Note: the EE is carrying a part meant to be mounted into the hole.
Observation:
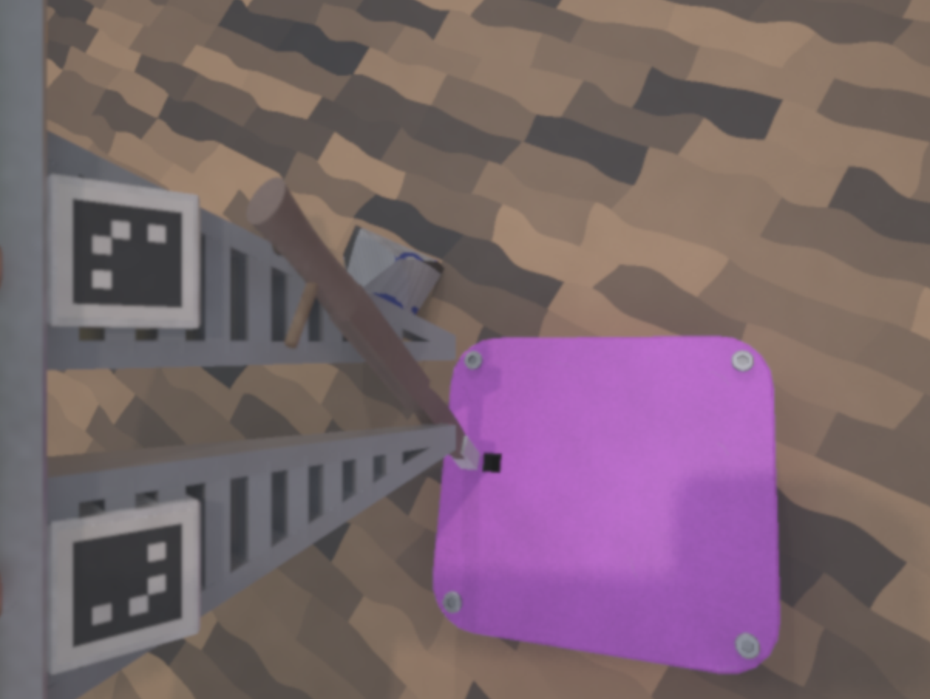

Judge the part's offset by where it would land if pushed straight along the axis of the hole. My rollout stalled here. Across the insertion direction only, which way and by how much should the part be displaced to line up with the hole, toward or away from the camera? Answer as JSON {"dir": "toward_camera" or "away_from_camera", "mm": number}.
{"dir": "toward_camera", "mm": 4.6}

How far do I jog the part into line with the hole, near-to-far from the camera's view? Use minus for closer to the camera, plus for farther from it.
-4.6 mm

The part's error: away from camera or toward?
Away from the camera.

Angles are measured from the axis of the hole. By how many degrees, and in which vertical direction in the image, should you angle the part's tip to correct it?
16° up

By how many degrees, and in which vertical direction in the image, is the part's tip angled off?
16° down

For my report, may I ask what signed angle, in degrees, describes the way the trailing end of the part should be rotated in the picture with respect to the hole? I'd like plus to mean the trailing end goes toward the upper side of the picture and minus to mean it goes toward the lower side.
-16°
